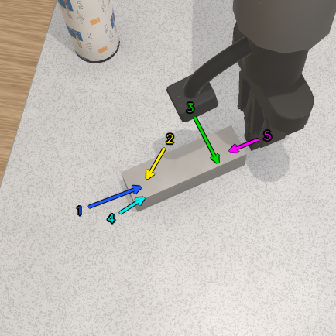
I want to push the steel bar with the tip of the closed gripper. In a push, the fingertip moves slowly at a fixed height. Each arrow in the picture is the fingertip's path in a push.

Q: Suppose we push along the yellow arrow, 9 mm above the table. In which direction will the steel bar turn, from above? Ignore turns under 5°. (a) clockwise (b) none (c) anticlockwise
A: c
